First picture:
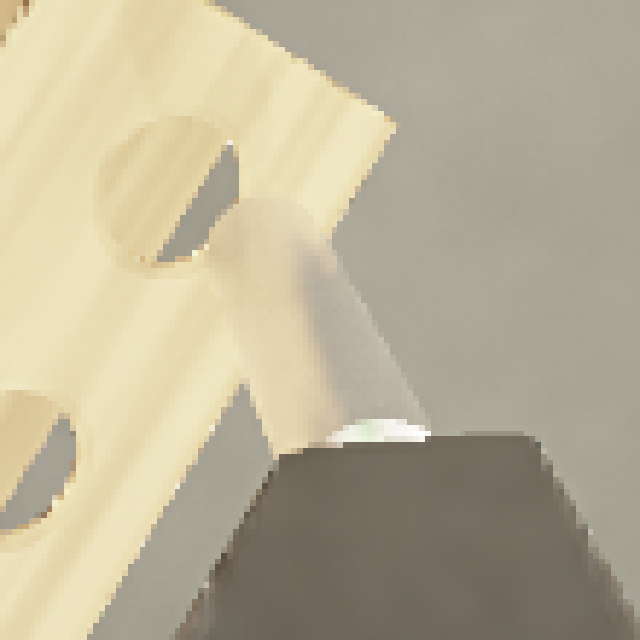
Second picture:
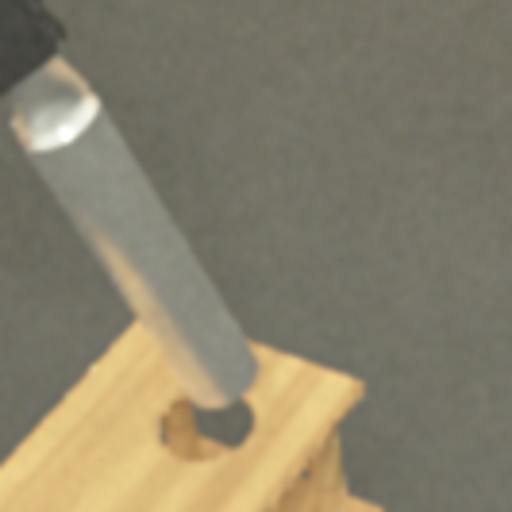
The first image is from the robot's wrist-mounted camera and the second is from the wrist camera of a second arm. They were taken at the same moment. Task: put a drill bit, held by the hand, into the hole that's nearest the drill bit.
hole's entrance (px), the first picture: [175, 193]
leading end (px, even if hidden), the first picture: [263, 249]
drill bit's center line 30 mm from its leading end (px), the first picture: [323, 381]
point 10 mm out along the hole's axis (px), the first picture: [219, 225]
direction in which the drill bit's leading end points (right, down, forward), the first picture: [-0.19, -0.19, 0.96]
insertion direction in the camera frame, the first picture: [-0.45, -0.18, 0.87]
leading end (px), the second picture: [227, 383]
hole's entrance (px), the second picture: [206, 420]
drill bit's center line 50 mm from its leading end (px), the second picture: [55, 115]
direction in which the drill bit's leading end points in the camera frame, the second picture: [0.40, 0.71, 0.58]
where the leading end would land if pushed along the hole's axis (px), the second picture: [237, 431]
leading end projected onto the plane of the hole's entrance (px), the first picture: [220, 217]
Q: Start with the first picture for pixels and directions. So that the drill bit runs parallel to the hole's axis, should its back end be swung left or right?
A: right
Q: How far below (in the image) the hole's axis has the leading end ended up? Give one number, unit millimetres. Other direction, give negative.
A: 3
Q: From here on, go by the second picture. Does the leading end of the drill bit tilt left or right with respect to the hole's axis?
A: right
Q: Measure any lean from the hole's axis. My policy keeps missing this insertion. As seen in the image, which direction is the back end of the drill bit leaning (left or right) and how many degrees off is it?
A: Left, 16 degrees
